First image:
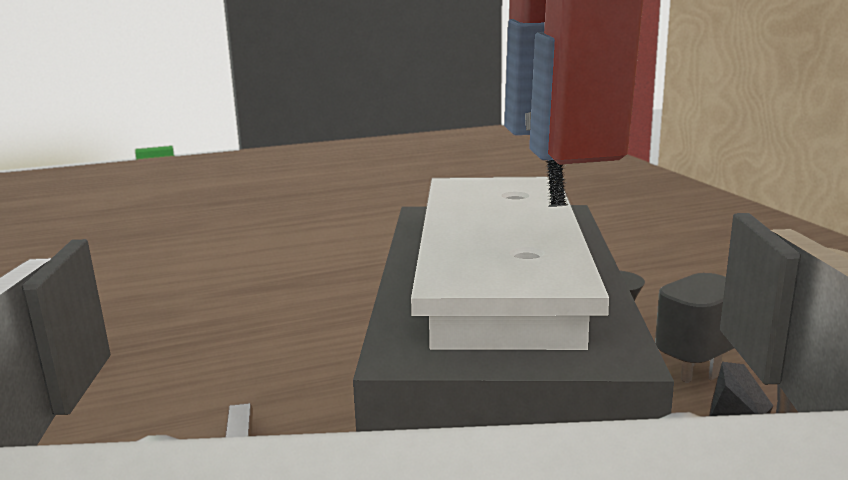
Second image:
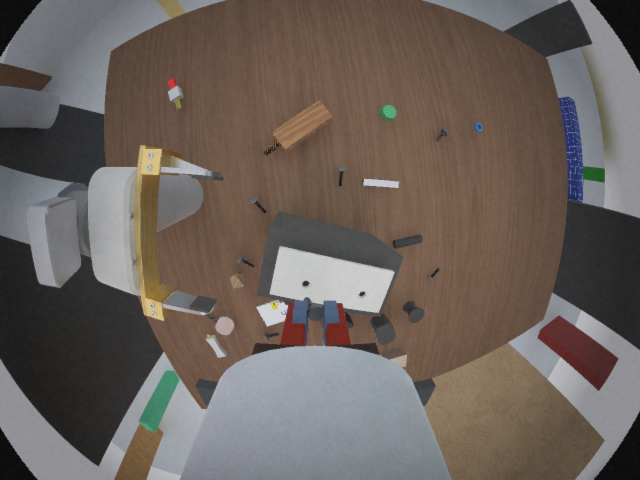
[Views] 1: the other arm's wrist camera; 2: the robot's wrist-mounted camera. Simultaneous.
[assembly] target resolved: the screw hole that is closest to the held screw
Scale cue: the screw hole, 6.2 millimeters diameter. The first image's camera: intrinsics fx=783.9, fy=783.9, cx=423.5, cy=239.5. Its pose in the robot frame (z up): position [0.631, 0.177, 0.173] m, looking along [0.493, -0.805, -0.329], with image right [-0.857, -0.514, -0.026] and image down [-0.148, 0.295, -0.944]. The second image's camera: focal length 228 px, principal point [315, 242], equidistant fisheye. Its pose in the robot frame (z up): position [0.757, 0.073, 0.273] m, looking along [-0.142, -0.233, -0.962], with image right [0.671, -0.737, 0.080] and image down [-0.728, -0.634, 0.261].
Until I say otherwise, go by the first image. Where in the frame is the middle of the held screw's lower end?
[558, 206]

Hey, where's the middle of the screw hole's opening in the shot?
[526, 252]

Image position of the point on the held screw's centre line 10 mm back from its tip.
[554, 163]

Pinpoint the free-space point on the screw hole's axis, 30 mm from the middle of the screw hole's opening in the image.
[529, 128]

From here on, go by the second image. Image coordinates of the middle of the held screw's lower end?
[306, 299]

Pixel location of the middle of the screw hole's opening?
[305, 284]

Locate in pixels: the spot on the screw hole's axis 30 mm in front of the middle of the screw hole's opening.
[307, 303]

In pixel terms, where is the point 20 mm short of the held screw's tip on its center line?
[315, 312]

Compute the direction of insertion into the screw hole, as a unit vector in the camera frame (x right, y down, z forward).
[-0.08, -0.26, 0.96]

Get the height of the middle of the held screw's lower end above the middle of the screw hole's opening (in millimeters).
11 mm

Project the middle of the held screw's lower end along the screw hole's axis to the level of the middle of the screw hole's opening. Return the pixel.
[305, 293]

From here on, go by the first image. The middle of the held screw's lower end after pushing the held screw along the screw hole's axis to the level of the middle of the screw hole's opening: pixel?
[556, 250]

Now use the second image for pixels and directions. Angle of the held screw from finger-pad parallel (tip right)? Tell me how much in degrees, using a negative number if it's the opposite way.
-20.3

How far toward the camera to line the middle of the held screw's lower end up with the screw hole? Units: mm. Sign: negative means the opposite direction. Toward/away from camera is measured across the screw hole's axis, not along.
7

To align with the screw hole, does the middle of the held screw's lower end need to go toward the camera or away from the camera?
Toward

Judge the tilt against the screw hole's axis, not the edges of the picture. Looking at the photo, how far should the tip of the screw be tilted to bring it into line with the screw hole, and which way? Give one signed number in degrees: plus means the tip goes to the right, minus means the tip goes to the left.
15.8°
